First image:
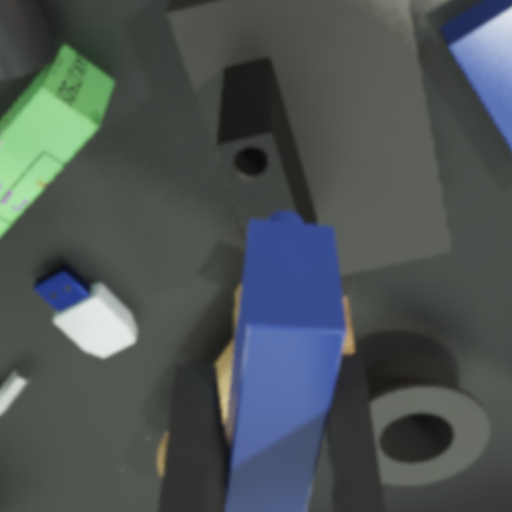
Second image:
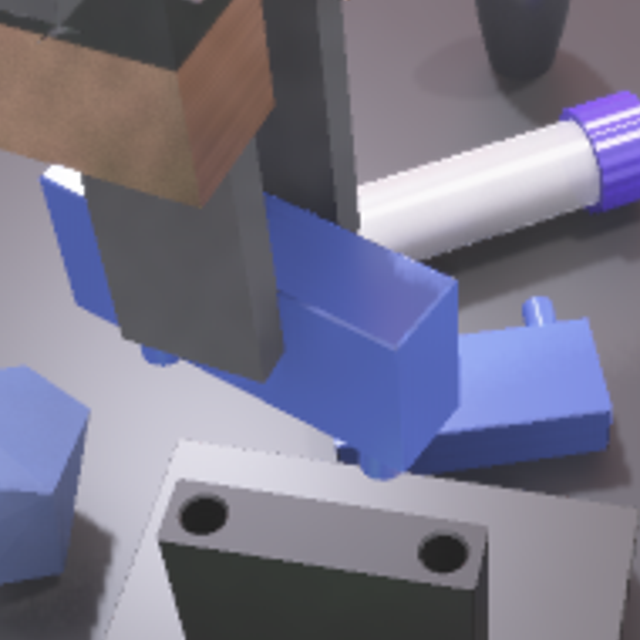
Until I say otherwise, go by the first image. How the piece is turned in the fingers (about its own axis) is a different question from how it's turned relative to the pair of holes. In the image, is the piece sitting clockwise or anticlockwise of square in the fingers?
clockwise
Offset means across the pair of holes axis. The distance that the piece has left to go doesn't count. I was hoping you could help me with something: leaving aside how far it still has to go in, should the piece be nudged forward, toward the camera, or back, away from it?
back
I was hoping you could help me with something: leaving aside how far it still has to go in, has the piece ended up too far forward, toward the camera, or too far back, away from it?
forward
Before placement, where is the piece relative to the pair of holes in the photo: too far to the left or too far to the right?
It's too far to the left.
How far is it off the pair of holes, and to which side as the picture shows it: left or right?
0.9 mm to the left
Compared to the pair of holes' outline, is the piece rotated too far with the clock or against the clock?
with
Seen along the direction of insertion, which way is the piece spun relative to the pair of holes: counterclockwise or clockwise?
It's spun clockwise.
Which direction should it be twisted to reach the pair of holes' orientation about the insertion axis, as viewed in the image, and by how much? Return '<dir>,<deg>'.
counterclockwise,22
